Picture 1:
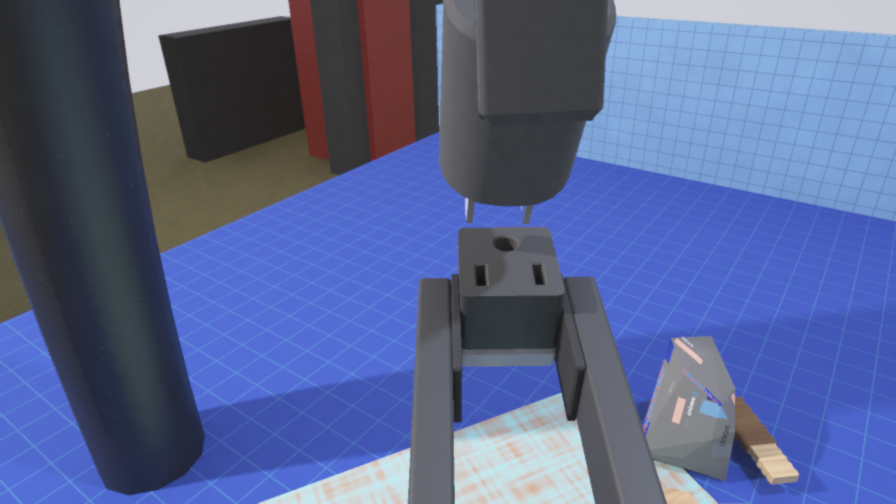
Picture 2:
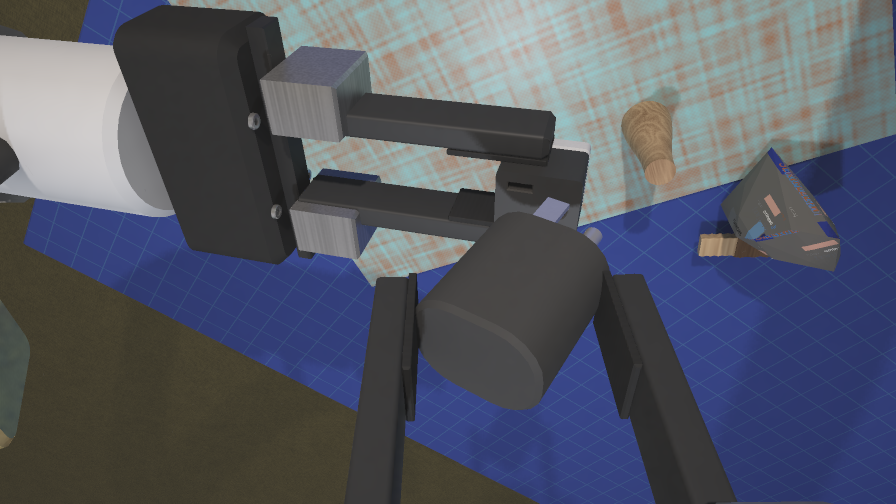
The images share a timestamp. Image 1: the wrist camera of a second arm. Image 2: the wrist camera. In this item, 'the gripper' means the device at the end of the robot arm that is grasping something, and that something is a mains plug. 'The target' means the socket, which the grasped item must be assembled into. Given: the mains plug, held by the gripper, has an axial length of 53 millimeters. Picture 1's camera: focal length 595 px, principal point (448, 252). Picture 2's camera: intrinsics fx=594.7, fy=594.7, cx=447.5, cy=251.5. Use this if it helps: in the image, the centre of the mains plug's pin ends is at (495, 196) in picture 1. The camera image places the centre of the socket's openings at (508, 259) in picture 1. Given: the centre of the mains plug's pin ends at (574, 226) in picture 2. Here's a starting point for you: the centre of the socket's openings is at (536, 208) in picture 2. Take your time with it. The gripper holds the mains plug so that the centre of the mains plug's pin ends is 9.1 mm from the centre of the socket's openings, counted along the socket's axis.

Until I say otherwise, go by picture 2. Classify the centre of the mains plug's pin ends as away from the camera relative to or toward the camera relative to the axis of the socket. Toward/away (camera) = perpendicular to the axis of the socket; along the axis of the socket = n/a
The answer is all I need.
Toward
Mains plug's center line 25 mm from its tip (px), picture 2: (531, 281)
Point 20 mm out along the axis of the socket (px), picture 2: (523, 250)
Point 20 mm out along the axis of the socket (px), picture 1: (513, 183)
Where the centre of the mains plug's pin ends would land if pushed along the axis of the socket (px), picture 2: (578, 207)
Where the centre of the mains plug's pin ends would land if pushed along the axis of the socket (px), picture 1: (494, 228)
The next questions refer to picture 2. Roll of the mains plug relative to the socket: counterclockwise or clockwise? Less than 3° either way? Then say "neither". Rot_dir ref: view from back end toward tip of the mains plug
neither
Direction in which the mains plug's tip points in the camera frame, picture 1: [-0.03, 0.57, 0.82]
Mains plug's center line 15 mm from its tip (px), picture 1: (502, 150)
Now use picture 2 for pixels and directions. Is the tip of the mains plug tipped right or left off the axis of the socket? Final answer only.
Right
